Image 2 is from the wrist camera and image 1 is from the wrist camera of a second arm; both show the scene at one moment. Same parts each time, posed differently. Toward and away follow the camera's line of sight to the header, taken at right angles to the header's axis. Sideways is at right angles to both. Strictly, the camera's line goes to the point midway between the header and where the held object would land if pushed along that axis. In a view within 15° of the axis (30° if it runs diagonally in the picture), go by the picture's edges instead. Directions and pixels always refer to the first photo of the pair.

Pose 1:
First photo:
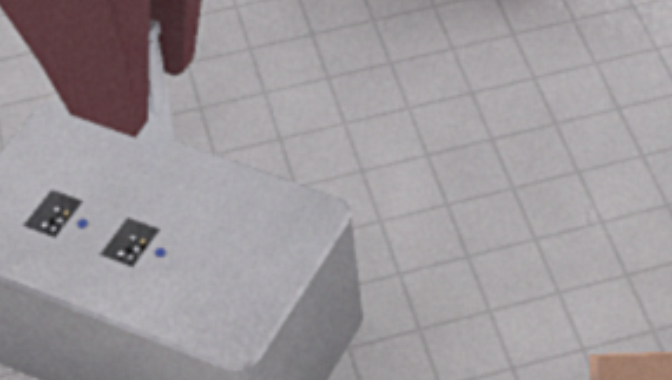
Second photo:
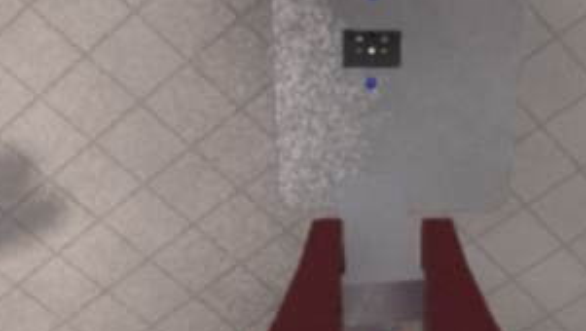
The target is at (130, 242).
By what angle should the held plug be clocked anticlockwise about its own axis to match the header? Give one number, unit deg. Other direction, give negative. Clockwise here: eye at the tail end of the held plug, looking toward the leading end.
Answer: -3.0
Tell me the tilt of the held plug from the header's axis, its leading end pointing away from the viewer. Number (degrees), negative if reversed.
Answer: -2.9
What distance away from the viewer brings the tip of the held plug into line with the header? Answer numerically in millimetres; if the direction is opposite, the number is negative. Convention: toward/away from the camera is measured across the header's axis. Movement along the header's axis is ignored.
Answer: 6.1
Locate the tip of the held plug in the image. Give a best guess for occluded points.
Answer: (143, 152)

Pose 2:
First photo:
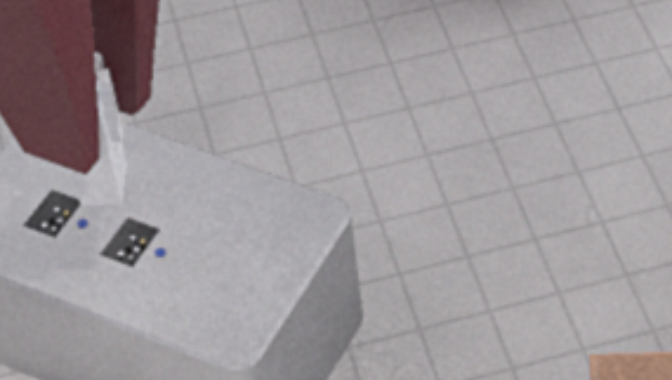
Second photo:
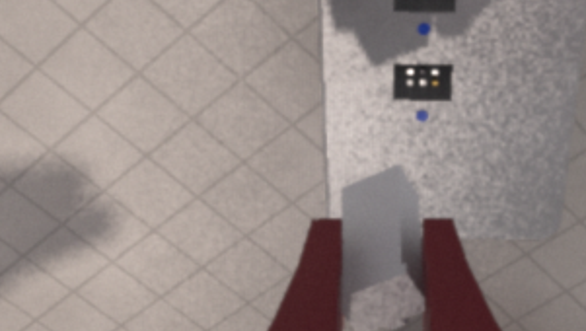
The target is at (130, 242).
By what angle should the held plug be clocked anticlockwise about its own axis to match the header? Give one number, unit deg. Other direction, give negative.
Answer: -27.6
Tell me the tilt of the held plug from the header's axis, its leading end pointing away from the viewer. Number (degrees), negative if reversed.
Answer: -2.1
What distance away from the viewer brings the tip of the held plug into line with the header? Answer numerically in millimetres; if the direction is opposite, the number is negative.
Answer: 6.8
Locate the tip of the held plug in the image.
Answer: (104, 185)

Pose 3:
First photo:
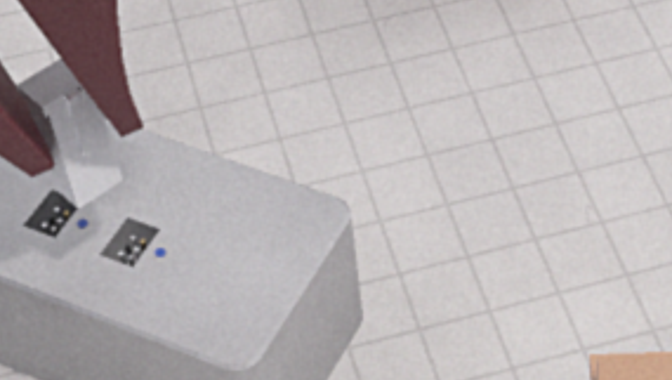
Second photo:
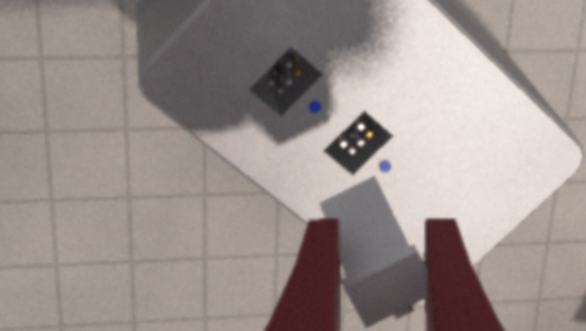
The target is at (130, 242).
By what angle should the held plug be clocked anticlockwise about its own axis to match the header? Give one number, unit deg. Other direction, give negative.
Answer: 20.5
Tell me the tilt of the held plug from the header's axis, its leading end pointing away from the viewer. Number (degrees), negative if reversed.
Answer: -2.0
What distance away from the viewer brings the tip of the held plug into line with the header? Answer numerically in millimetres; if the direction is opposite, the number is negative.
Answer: 1.2
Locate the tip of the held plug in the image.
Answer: (89, 185)

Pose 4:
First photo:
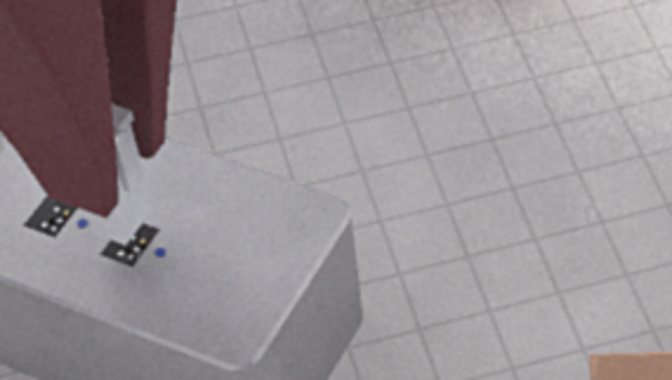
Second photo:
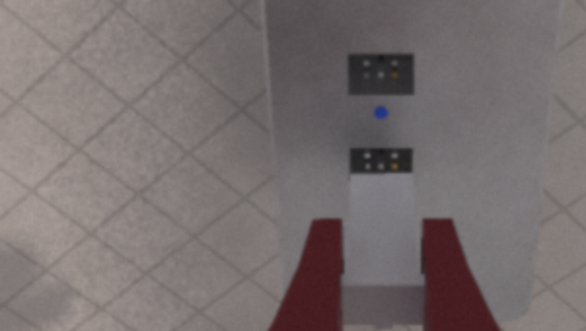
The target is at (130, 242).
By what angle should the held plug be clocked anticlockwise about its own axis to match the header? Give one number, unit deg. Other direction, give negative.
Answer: 0.0
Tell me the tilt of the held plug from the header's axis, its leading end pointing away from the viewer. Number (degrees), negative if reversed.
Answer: 0.0
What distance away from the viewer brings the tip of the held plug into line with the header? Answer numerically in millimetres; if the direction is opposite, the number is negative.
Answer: 0.0
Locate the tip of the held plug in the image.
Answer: (123, 221)

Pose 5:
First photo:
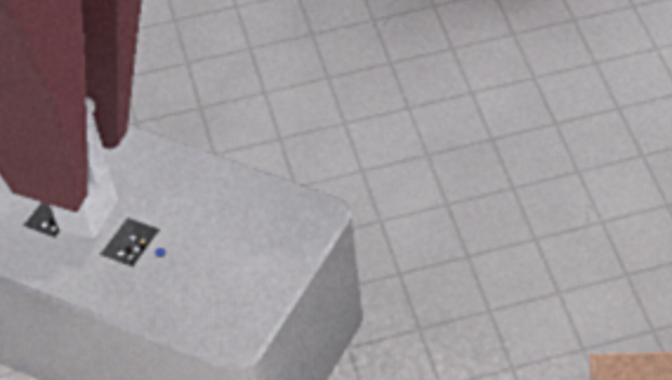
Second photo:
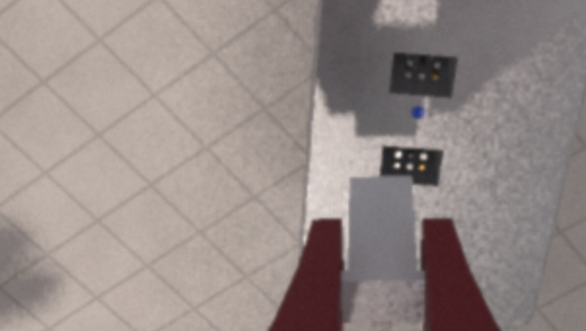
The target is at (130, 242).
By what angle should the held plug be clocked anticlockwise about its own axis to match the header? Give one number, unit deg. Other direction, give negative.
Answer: -5.8
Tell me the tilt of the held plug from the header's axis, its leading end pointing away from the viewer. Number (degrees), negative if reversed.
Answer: 0.0
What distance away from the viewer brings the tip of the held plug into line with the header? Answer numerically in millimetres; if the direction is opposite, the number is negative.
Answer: 1.8
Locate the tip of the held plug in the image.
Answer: (89, 215)
